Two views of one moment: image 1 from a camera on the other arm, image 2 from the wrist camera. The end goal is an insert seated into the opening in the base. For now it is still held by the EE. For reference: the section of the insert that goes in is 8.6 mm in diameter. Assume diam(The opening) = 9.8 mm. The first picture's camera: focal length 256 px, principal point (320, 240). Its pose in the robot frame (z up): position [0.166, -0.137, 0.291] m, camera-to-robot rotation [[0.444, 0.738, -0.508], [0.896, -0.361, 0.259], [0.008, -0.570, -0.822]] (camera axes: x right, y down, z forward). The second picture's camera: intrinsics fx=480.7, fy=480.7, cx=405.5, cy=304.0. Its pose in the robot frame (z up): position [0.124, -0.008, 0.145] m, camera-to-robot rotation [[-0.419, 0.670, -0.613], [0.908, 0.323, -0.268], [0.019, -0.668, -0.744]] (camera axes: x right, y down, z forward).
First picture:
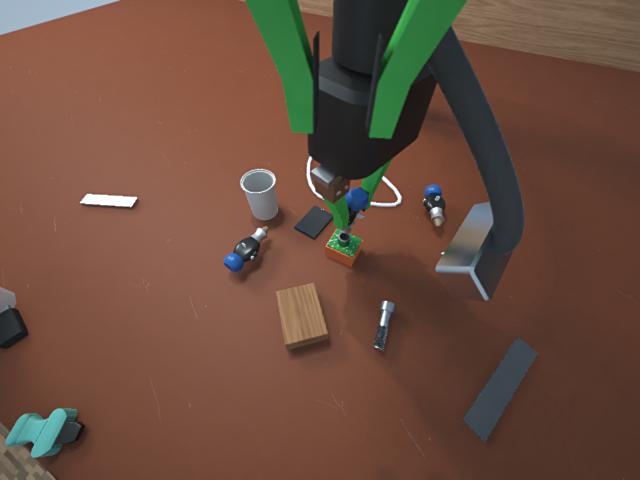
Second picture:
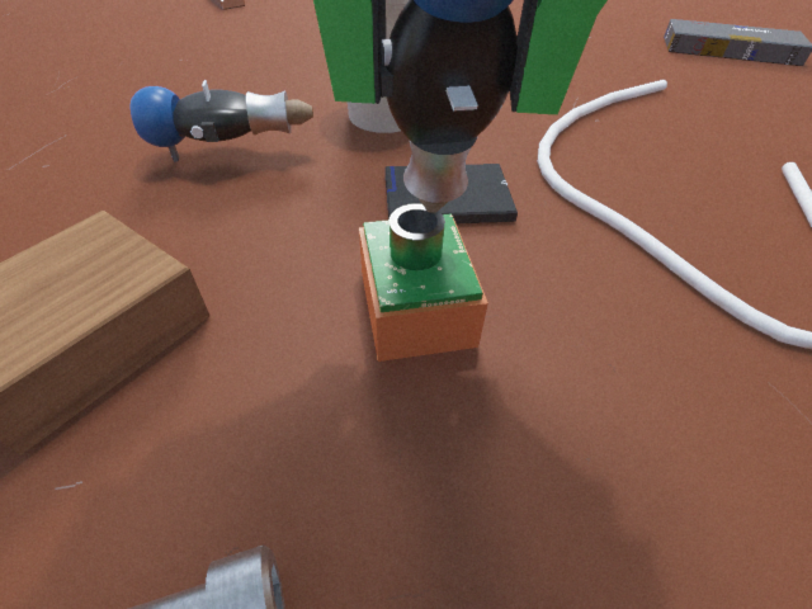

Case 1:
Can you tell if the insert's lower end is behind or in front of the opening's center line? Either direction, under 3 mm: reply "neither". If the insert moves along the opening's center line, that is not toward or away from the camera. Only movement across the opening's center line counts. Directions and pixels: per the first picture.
behind
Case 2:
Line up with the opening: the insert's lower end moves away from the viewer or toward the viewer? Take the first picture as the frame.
toward
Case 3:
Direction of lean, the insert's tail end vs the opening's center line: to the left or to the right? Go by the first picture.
right
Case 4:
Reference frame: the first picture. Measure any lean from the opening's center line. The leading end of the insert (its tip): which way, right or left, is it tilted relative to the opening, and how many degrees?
Left, 9°
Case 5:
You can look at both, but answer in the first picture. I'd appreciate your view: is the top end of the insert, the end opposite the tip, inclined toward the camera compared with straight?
Yes
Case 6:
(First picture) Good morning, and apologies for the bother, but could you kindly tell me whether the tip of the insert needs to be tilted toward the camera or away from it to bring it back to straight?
Toward
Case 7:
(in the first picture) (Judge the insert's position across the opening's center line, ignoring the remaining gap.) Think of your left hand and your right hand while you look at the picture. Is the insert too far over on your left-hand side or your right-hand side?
It's too far over on the left-hand side.
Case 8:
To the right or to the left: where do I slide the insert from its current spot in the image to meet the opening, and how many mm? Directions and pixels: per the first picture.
To the right, 2 mm
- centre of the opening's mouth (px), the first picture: (344, 236)
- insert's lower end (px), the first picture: (342, 231)
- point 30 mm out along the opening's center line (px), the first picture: (346, 218)
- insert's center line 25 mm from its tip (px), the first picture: (348, 218)
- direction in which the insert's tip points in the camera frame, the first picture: [-0.15, 0.49, 0.86]
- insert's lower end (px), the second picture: (432, 207)
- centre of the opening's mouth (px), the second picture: (417, 221)
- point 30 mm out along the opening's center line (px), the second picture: (423, 96)
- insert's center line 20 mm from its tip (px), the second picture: (440, 139)
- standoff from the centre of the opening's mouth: 1 mm
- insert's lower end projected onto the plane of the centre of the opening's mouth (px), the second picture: (431, 209)
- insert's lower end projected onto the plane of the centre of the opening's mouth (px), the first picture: (342, 232)
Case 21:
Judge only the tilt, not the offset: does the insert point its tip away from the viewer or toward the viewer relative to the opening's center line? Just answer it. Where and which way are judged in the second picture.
away
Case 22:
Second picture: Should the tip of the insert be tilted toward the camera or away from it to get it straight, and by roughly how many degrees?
Toward the camera, 9°
